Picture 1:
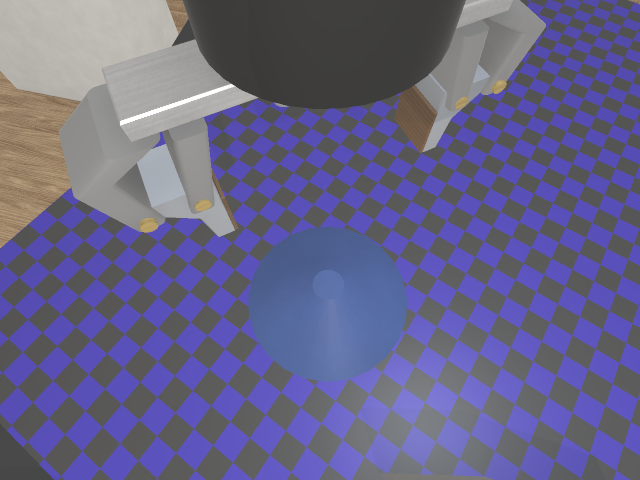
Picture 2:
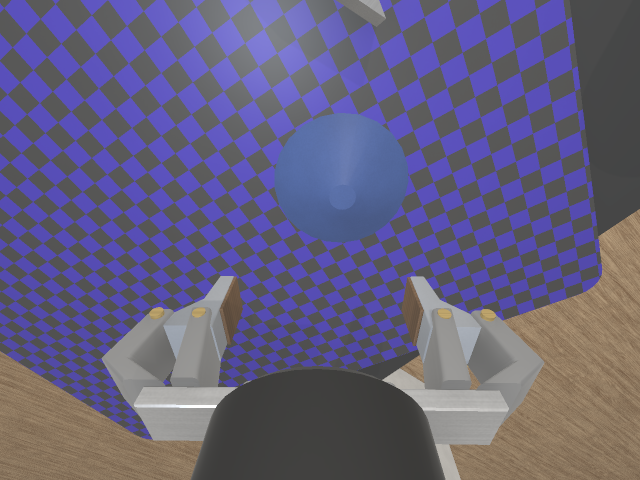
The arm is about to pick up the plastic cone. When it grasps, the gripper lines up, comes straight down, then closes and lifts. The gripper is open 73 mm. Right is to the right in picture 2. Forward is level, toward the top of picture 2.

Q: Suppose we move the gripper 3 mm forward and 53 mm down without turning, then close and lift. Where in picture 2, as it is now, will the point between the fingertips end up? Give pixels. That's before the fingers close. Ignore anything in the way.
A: (323, 232)

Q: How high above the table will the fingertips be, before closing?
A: 11 mm

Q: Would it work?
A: No

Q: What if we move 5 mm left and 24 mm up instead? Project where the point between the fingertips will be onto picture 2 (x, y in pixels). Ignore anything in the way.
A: (308, 335)

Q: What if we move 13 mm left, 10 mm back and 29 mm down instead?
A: (298, 272)

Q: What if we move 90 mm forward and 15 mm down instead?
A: (323, 57)

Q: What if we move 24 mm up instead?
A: (321, 335)

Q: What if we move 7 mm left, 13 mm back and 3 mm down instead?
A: (306, 310)

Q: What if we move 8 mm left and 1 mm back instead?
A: (303, 295)

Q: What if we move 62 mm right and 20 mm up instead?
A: (481, 329)

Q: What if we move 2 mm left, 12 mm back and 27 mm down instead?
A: (318, 277)
